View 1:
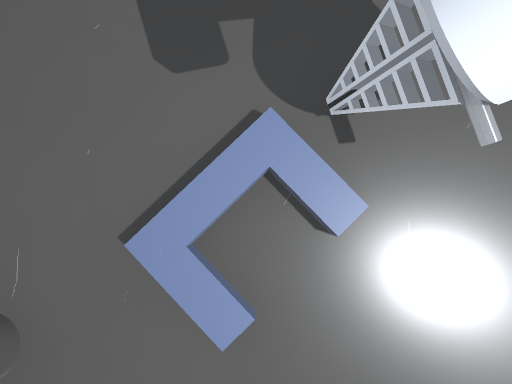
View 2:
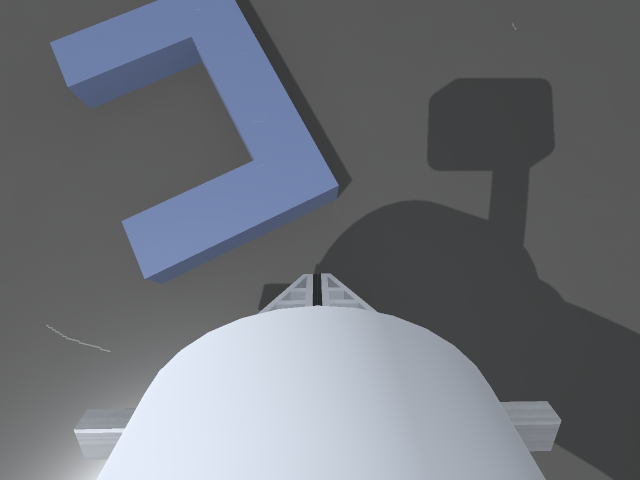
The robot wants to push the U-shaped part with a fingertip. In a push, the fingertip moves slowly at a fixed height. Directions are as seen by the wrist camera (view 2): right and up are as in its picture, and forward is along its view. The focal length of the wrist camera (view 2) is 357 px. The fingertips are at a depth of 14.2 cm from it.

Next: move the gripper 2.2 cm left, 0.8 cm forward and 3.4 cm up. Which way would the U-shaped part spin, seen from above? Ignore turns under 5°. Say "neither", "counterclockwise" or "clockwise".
neither

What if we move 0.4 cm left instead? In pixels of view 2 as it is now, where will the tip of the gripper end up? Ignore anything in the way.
(305, 278)

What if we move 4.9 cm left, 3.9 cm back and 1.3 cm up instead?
(145, 247)

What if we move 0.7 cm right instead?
(335, 278)
